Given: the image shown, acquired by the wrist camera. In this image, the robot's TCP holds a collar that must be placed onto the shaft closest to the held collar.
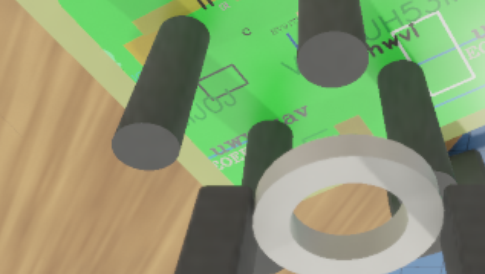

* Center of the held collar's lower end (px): [347, 198]
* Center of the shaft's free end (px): [333, 60]
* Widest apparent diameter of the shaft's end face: 72 px
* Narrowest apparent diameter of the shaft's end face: 56 px
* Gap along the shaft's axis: 35 mm
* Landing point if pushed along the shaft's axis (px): [336, 57]

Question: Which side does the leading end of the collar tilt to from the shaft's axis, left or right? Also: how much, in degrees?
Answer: 0°

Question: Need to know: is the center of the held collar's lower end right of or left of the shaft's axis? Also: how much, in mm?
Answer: Right, 1 mm

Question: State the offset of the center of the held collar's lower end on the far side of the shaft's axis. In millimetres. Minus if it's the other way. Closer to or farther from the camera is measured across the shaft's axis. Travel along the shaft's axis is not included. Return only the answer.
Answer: -1

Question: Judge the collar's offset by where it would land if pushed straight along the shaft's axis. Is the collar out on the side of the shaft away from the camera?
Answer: No
